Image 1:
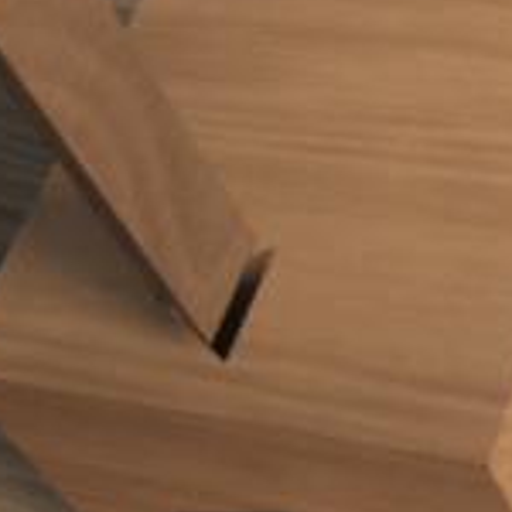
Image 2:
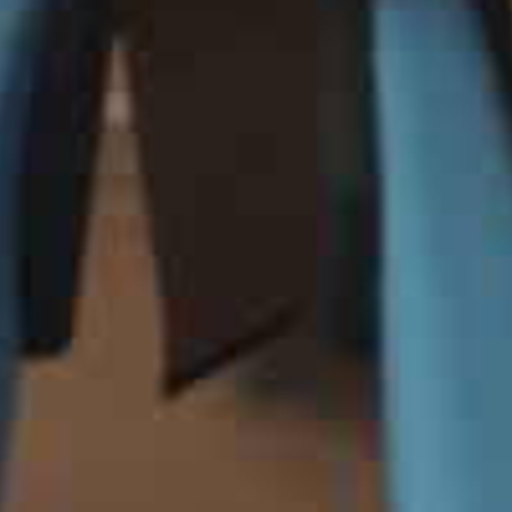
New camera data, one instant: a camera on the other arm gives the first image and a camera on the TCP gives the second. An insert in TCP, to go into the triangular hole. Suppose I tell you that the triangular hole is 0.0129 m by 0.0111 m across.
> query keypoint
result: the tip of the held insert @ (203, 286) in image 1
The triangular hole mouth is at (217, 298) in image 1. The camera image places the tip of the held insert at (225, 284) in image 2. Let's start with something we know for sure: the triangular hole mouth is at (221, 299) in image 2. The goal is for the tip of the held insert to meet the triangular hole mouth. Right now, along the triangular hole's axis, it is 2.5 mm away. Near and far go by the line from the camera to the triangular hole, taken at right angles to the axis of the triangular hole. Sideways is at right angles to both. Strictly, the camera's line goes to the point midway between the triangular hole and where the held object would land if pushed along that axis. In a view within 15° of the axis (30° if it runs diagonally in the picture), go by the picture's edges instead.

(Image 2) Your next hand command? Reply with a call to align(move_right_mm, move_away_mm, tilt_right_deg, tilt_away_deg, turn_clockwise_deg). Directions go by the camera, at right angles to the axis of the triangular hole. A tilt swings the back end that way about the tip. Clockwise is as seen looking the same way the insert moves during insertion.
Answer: align(-0.3, -0.2, 0, 0, 0)
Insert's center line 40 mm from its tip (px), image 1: (14, 12)
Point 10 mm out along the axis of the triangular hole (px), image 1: (176, 239)
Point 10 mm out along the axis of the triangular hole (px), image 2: (217, 253)
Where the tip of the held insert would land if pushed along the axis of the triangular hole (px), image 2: (226, 295)
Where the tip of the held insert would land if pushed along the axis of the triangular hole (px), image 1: (213, 300)

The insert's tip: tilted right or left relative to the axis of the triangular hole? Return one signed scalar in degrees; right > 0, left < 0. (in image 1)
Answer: 0

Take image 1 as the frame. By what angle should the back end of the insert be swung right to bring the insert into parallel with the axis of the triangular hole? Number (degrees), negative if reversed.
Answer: 0
